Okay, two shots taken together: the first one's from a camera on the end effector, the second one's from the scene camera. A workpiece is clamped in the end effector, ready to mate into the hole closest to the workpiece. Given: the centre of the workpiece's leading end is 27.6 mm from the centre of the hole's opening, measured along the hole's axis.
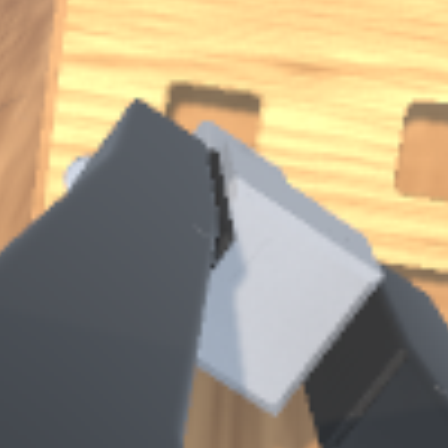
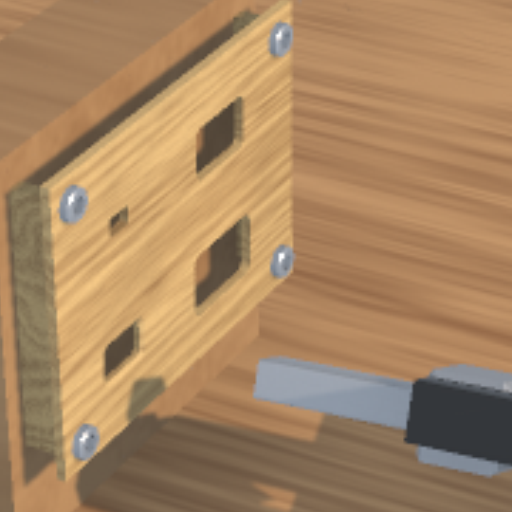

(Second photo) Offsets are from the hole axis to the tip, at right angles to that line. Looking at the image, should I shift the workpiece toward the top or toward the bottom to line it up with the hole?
Shift it toward the bottom of the image.

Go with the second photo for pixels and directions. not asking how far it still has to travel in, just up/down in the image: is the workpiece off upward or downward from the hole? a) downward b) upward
b

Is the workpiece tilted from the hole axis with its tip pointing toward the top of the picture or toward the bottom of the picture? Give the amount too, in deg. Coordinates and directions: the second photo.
6 degrees down

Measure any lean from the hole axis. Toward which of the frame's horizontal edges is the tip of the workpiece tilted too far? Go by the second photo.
Toward the bottom edge

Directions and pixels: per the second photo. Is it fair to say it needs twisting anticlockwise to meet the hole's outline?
Yes

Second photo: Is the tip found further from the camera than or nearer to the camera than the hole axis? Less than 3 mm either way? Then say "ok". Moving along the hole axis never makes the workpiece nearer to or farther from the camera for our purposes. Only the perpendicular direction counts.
ok

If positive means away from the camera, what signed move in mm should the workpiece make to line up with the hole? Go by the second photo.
-1.9 mm

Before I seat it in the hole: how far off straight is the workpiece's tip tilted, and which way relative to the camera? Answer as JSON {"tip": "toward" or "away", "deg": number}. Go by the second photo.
{"tip": "toward", "deg": 4}

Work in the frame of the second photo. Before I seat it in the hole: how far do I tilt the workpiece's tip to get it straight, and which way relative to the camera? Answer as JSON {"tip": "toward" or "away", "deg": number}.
{"tip": "away", "deg": 4}
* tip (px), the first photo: (228, 170)
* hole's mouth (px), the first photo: (211, 119)
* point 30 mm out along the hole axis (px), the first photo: (192, 184)
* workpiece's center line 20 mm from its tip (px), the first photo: (238, 219)
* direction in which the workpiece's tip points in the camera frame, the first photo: [-0.02, -0.14, 0.99]
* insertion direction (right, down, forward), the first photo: [0.09, -0.16, 0.98]
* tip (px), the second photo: (268, 377)
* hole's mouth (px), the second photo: (124, 352)
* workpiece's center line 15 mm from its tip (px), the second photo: (347, 393)
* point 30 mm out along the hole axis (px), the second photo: (269, 398)
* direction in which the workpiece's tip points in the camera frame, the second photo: [-0.91, -0.17, 0.38]
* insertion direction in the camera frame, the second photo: [-0.86, -0.25, 0.44]
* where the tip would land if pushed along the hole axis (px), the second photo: (134, 335)
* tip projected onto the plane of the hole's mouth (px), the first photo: (241, 111)

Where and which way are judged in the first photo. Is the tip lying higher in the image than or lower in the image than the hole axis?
higher

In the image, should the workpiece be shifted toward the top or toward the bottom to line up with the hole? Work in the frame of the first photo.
Toward the bottom
